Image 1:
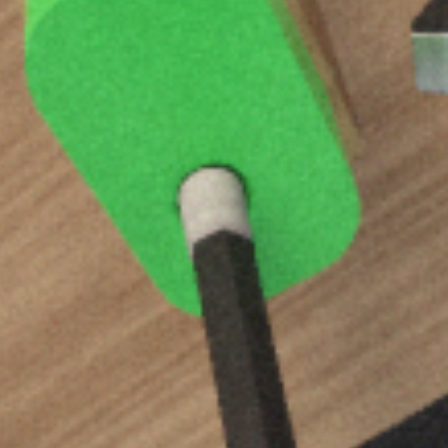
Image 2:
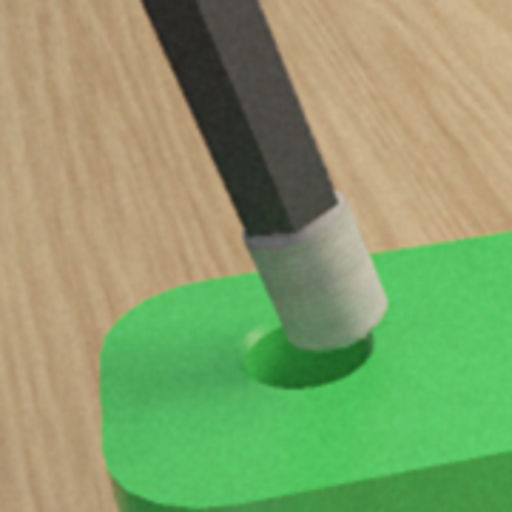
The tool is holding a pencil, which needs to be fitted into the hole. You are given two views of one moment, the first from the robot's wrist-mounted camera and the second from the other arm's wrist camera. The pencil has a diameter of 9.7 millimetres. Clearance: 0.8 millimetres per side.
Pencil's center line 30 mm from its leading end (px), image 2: (216, 36)
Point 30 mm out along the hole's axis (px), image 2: (261, 53)
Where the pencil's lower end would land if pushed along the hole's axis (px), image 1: (208, 183)
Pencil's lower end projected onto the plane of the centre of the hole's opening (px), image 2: (343, 346)
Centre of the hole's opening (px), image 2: (306, 348)
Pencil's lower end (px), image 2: (340, 325)
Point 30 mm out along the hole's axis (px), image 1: (232, 315)

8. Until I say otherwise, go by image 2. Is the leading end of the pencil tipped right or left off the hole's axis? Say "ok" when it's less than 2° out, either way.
Right

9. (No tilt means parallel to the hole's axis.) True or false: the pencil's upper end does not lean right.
true
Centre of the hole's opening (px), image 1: (214, 203)
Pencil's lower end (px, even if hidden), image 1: (209, 191)
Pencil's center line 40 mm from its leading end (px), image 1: (250, 397)

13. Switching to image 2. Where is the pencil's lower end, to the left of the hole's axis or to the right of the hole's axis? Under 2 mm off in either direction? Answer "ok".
Right

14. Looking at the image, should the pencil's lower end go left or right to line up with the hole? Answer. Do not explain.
Left
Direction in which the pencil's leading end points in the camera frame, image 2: [0.23, 0.80, 0.56]

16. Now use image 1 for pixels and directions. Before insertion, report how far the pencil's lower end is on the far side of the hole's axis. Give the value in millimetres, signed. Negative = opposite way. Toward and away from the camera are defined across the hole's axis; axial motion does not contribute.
-3.4

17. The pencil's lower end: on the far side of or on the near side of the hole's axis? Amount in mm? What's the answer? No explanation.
Near side, 3.4 mm
